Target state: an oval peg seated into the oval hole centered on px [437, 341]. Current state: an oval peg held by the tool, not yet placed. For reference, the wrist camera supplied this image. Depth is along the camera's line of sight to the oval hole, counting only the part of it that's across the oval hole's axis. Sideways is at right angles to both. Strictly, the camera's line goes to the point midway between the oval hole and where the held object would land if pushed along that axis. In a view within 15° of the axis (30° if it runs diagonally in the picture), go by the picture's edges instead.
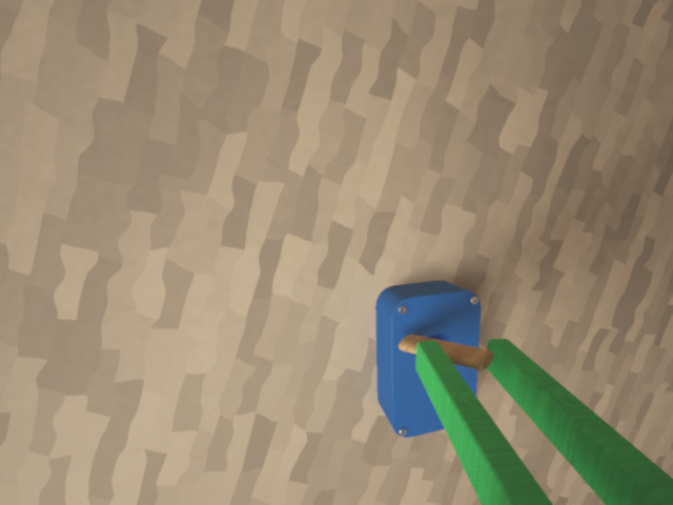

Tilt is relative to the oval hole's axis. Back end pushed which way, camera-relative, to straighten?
Toward the camera.
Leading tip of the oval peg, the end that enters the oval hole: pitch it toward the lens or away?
Away
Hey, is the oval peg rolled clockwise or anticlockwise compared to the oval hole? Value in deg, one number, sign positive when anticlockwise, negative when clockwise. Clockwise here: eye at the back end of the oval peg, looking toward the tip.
-1
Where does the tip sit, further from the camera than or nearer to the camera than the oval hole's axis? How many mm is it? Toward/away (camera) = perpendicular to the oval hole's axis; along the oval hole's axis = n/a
Nearer, 17.8 mm
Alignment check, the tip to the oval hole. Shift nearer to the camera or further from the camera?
Further
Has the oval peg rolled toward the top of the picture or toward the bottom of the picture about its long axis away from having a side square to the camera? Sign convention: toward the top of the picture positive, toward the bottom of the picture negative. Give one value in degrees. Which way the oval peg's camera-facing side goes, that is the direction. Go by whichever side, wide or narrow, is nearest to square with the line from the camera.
-24
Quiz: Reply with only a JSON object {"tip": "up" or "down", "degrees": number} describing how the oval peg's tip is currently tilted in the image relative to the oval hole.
{"tip": "down", "degrees": 26}
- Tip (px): x=406, y=342
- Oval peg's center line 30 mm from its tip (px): x=467, y=356
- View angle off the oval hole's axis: 40°
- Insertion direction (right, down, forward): [-0.24, -0.18, 0.95]
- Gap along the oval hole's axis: 5.0 mm
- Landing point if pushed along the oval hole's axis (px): x=401, y=337
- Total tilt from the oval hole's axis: 32°
